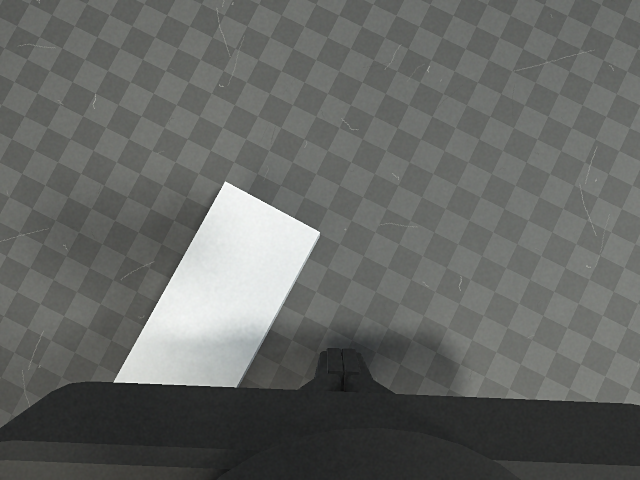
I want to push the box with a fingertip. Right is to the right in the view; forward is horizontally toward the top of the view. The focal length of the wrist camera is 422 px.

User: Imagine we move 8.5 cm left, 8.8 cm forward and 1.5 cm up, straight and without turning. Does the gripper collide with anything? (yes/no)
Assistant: yes
